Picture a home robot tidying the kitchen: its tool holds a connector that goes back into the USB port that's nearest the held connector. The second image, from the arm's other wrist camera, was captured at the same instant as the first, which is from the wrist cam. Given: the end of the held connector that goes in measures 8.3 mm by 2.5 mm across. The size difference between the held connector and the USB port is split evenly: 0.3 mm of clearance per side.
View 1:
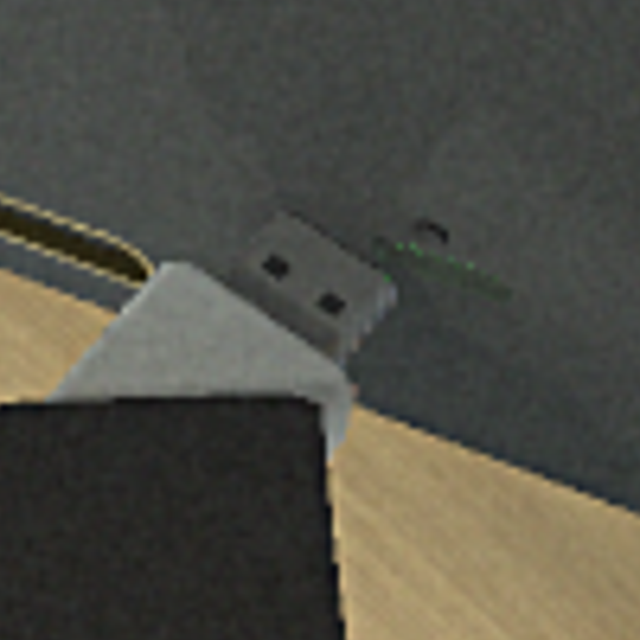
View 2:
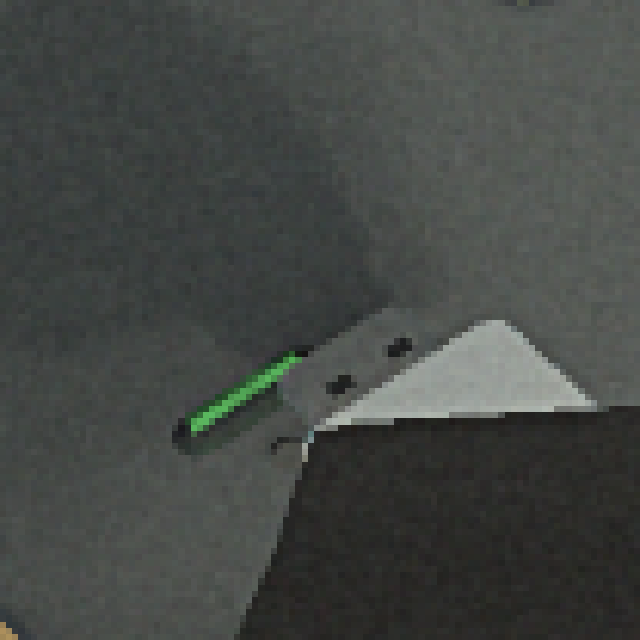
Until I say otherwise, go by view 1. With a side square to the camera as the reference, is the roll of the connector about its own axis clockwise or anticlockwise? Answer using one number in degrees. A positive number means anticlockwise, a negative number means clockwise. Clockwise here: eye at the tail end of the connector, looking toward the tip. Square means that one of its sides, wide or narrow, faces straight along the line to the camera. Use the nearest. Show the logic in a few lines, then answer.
Across its tip, its midline runs from (279, 212) to (400, 294)
Square to the camera, that would run from (281, 204) to (395, 301)
So it's rolled about 14° anticlockwise
=> 14
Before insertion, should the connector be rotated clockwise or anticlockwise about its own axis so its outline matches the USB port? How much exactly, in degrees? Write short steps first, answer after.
Across its tip, its midline runs from (279, 212) to (400, 294)
Matched to the USB port, that would run from (279, 220) to (400, 286)
So it's rolled about 11° clockwise
=> anticlockwise, 11 deg
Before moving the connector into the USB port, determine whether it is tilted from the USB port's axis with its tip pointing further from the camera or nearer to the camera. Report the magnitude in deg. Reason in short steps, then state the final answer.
If it were straight, the connector would be seen about 69° from end-on
It's seen about 65° from end-on
Its tail end leans 69 - 65 = 4° nearer to the camera, so its tip points further from the camera
=> further, 4 deg
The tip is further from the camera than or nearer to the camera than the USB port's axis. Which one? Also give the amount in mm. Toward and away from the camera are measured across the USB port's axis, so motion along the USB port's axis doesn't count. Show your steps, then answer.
View 1: tip at (339, 253), USB port at (439, 269)
View 2: tip at (342, 348), USB port at (249, 401)
Let g be the gap along the axis, d the offset away from view 1's camera, and s the offset to the right in view 1
s ≈ -5.3 mm
In view 1 it looks 1.6 mm out along the axis: 0.93 g + 0.38 d + 0.01 s = 1.6
In view 2 it looks -0.3 mm out along the axis: 0.63 g - 0.76 d - 0.14 s = -0.3
Solving: g = 0.9 mm, d = 2.1 mm
=> further, 2.1 mm
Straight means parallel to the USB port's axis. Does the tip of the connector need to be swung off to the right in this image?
No.
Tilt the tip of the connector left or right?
Left
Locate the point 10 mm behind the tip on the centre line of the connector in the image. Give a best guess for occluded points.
(227, 385)
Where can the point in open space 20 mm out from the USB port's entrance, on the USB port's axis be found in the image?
(272, 596)
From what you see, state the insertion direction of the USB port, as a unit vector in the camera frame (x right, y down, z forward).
[0.46, -0.88, 0.14]
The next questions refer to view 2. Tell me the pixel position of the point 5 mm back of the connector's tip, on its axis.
(391, 400)
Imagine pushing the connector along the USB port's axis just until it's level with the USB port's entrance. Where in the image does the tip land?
(337, 339)
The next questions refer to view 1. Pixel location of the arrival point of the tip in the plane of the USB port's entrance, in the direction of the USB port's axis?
(346, 239)
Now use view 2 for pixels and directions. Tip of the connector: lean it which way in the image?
Right
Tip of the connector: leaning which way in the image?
Left
